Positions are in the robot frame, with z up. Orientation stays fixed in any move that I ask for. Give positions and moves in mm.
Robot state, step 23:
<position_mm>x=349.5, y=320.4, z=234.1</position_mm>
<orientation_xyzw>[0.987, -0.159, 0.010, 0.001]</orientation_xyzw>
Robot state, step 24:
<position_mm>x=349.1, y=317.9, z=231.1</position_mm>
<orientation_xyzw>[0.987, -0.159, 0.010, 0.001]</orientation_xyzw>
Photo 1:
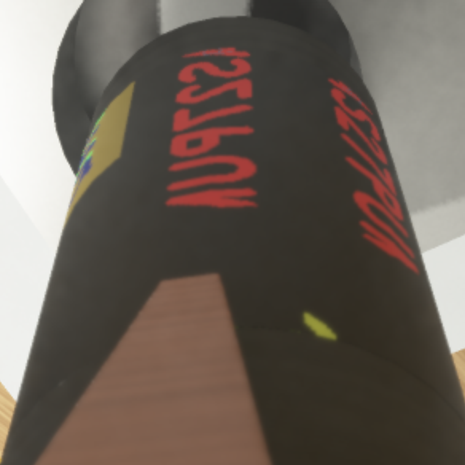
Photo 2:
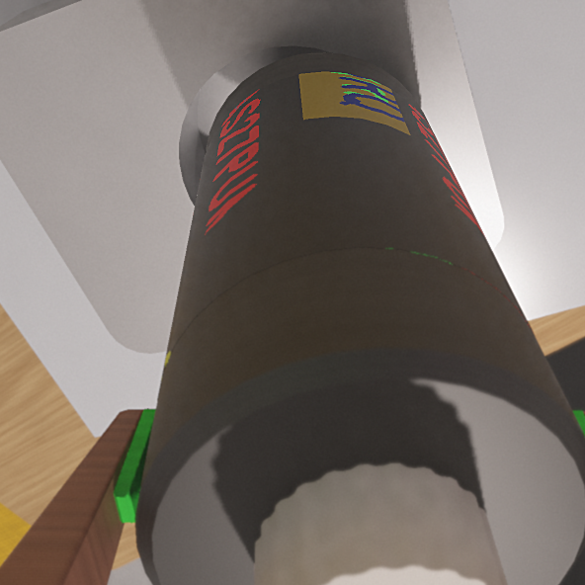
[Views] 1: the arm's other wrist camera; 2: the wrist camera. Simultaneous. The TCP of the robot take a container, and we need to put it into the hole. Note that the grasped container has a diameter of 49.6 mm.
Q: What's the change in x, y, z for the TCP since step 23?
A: x=-0.4, y=-2.5, z=-3.0
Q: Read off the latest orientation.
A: [0.987, -0.159, 0.010, 0.001]
